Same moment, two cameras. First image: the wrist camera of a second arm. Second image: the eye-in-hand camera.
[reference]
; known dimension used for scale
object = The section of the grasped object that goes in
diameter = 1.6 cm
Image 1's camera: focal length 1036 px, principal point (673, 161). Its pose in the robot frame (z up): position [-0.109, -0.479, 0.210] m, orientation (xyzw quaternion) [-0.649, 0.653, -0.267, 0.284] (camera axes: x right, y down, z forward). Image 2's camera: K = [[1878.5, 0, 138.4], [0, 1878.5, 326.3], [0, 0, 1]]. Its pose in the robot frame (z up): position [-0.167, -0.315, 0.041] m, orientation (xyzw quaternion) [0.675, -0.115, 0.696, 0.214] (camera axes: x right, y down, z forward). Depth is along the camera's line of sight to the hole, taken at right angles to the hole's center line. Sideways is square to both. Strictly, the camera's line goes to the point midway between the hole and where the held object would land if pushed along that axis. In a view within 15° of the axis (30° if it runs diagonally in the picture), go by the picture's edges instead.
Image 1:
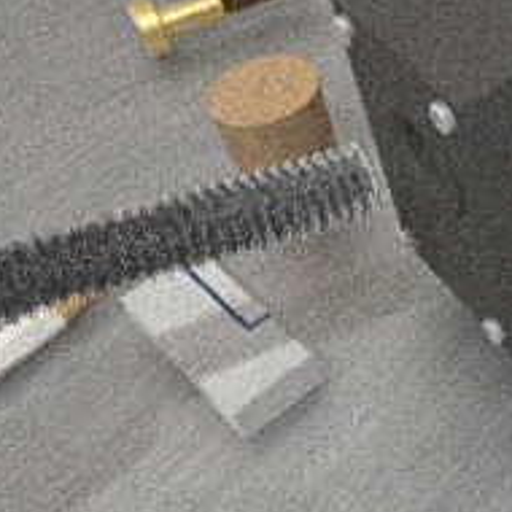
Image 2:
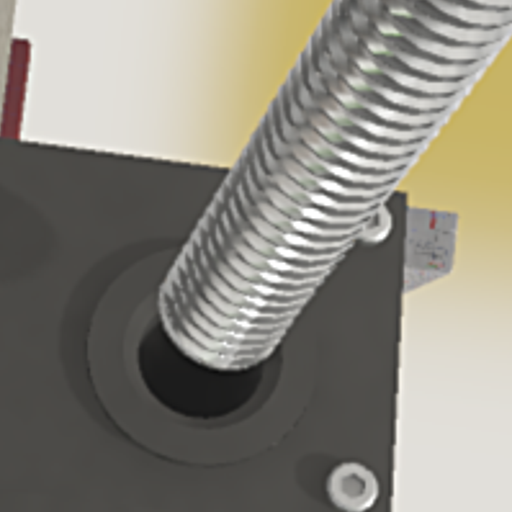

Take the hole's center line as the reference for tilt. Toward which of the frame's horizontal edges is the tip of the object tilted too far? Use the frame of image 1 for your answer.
Toward the bottom edge
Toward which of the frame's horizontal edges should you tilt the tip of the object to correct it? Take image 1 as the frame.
Toward the top edge
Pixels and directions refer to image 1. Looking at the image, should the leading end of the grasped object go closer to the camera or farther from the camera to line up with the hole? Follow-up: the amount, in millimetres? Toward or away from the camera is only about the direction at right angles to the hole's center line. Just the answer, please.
1 mm closer
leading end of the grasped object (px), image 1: (366, 179)
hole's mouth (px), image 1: (417, 156)
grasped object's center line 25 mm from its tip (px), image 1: (237, 216)
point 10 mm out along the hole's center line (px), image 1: (374, 180)
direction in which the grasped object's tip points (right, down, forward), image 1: [0.83, -0.27, 0.49]
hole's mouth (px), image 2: (203, 352)
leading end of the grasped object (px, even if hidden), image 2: (218, 314)
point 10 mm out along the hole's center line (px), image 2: (214, 324)
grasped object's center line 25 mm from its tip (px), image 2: (290, 208)
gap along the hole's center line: 11 mm
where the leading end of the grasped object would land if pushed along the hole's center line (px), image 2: (206, 345)
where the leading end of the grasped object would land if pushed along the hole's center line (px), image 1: (414, 153)
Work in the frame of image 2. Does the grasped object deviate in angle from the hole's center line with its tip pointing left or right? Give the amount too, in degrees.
7° left
